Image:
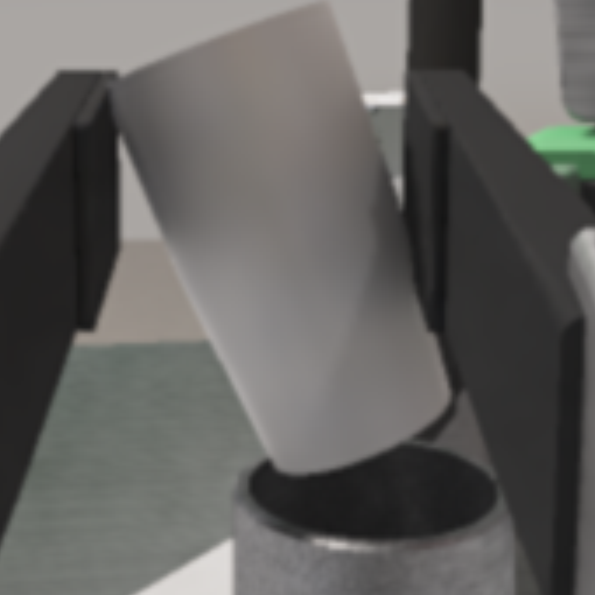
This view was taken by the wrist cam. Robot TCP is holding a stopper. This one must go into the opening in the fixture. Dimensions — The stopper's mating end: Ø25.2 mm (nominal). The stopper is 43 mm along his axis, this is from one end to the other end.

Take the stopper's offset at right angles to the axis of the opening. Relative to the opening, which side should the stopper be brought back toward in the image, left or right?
Right
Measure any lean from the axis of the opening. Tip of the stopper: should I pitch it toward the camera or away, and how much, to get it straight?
Away, 2°
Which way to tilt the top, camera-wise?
Toward the camera.
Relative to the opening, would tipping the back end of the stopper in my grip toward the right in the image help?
Yes
